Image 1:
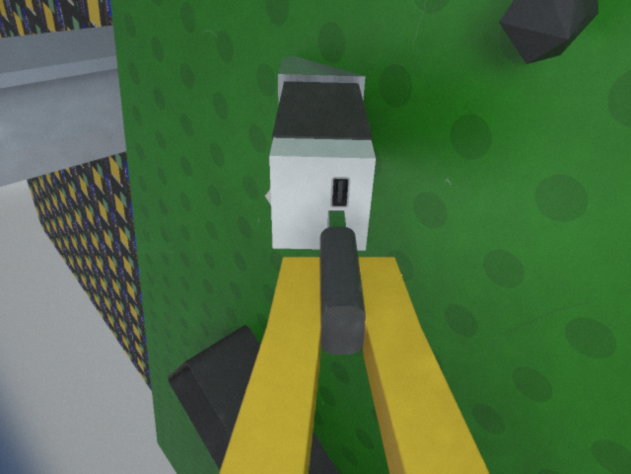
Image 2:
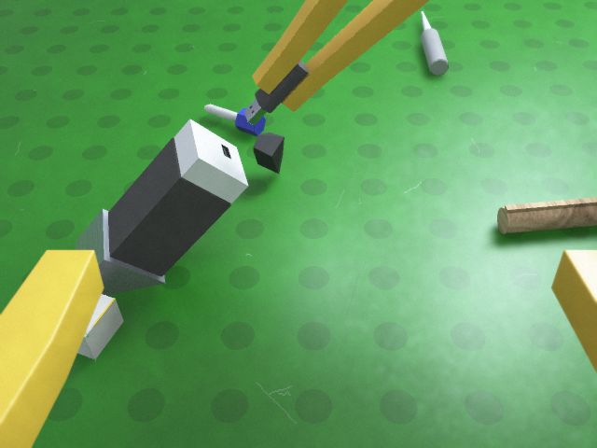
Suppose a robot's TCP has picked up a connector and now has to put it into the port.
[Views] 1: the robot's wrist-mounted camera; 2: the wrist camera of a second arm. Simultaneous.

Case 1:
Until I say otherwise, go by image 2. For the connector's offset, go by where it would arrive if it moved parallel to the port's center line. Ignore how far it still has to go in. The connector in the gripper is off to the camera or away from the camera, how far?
Away from the camera, 0.6 mm.
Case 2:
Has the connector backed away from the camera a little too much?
Yes
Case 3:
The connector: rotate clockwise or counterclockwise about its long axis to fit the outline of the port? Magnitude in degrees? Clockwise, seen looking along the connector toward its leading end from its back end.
1° clockwise
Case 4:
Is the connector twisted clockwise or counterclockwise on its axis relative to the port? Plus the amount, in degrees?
1° counterclockwise
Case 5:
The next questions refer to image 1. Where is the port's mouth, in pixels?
[340, 192]
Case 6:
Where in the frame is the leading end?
[335, 225]
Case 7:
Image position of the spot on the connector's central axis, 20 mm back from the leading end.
[338, 268]
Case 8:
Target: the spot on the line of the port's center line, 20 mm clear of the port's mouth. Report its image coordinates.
[342, 225]
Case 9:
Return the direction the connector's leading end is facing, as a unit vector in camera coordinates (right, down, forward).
[0.00, -0.58, 0.82]
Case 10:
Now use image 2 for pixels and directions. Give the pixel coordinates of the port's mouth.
[226, 151]
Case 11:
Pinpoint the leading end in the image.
[248, 118]
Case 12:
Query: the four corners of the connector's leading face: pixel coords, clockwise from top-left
[243, 111], [250, 115], [254, 126], [247, 121]
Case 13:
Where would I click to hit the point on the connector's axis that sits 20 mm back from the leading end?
[272, 92]
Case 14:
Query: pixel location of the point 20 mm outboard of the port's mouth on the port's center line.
[249, 126]
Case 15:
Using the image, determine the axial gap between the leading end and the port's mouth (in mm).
23.1
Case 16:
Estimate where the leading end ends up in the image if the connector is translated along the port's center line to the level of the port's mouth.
[222, 147]
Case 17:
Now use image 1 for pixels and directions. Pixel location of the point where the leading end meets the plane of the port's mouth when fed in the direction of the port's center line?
[333, 187]
